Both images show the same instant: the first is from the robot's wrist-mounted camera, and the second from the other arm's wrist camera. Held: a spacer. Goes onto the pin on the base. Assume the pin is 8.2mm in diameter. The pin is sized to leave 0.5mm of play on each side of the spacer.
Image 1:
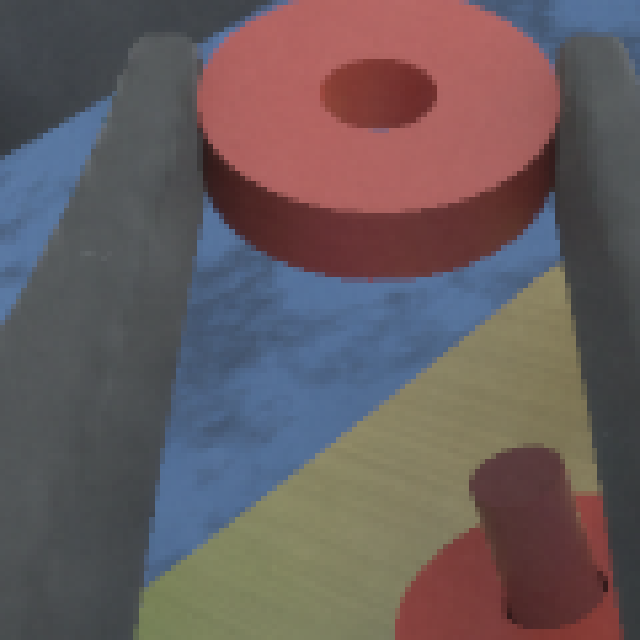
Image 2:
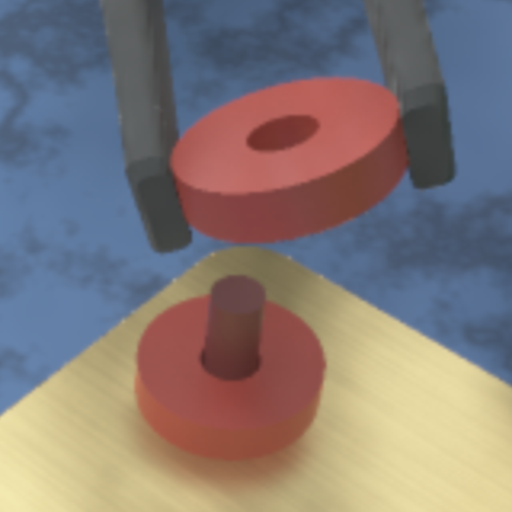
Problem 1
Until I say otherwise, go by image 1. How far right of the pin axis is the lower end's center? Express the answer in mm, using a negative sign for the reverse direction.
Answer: -2.8
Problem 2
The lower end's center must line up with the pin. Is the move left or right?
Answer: Right
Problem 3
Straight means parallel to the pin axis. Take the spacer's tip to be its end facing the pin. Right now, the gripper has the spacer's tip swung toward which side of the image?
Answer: Left
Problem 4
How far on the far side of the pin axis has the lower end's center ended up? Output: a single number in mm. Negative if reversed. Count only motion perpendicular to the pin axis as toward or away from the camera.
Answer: 8.9
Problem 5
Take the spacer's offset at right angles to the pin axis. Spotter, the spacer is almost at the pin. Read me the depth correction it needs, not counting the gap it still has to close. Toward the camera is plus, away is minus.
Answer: +8.9 mm
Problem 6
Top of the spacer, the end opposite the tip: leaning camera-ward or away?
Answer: Camera-ward
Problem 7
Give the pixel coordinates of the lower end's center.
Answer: (378, 163)
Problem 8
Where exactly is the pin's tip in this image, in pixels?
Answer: (516, 475)
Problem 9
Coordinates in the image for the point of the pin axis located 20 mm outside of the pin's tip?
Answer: (452, 276)
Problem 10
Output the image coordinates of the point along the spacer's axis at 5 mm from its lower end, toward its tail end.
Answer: (378, 114)
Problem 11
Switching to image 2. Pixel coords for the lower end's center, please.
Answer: (293, 184)
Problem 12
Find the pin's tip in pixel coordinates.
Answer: (237, 294)
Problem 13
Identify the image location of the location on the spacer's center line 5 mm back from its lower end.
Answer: (286, 149)
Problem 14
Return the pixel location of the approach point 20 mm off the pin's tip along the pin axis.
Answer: (250, 185)
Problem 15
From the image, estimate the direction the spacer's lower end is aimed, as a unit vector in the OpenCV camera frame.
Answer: [0.31, 0.75, 0.58]
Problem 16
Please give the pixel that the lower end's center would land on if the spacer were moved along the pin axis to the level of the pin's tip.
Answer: (272, 335)
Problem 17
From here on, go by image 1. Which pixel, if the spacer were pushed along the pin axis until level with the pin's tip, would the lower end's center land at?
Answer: (466, 429)
